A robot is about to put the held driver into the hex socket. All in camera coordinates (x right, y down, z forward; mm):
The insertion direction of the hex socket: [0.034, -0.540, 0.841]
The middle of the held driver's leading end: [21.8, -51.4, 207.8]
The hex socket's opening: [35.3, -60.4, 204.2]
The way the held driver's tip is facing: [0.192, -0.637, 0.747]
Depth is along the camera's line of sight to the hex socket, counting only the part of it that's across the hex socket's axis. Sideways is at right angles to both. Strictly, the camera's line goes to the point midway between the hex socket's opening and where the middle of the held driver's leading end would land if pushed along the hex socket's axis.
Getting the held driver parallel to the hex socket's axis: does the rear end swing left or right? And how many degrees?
Right, 11°
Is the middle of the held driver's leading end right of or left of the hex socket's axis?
Left
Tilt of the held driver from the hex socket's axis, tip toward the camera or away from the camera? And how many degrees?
Toward, 4°
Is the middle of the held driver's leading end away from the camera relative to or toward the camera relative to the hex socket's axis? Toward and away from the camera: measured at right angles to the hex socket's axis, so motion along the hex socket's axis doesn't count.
Away
